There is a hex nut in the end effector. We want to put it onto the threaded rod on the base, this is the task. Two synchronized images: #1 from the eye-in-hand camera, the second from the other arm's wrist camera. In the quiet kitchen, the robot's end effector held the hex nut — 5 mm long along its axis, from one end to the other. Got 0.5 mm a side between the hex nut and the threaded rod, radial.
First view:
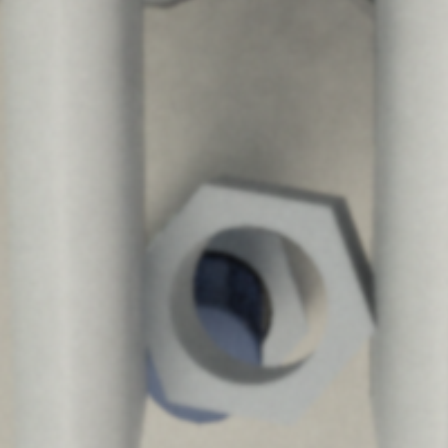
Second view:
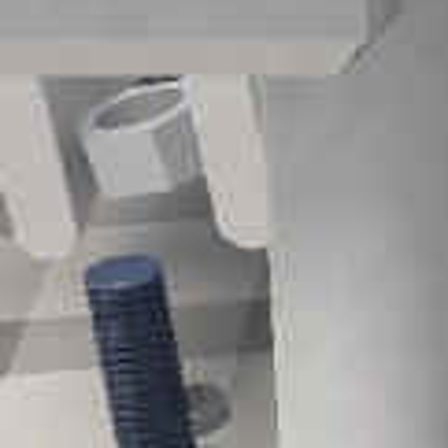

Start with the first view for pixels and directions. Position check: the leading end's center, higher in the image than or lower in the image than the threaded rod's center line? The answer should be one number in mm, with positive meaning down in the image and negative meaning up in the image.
-4
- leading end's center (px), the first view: (267, 289)
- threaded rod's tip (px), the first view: (200, 364)
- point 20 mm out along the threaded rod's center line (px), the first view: (185, 447)
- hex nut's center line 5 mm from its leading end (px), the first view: (248, 305)
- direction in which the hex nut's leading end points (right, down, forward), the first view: [0.17, -0.11, 0.98]
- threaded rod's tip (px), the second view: (121, 269)
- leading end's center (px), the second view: (162, 170)
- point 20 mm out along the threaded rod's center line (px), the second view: (71, 17)
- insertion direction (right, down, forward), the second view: [0.06, 0.89, 0.46]
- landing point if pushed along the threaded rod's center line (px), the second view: (176, 243)
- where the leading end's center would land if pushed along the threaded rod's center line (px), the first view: (268, 273)
